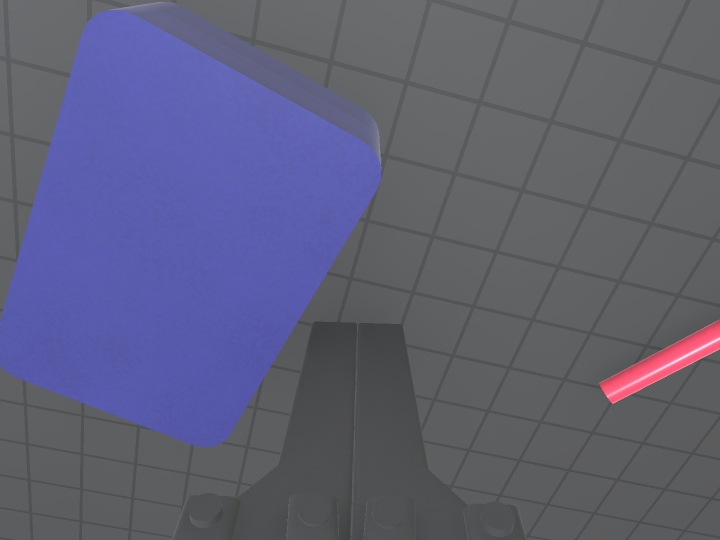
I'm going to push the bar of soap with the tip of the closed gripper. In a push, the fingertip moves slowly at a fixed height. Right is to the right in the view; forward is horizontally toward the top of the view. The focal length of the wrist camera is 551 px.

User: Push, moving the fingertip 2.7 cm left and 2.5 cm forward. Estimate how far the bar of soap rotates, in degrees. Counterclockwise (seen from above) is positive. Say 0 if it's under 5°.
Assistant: 0

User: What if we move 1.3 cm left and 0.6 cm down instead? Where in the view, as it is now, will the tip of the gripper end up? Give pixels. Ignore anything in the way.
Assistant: [303, 347]

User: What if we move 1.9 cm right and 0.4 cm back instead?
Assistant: [437, 380]

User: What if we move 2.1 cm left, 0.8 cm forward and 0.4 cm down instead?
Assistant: [267, 324]
